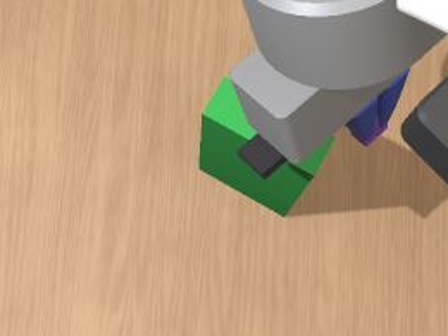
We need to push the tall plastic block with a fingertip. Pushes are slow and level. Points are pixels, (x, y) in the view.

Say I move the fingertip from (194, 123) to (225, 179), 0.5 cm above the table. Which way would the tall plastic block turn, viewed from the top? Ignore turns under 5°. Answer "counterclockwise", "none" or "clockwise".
counterclockwise
